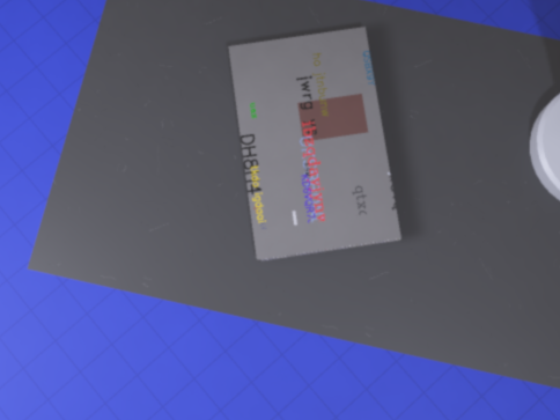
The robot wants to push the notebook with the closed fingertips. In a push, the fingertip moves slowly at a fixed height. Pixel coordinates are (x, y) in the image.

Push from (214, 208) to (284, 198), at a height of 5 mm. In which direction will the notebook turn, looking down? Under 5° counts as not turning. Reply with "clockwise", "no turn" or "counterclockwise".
counterclockwise

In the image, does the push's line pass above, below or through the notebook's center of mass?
Below it

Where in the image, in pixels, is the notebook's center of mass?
(312, 142)

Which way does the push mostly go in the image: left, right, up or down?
right
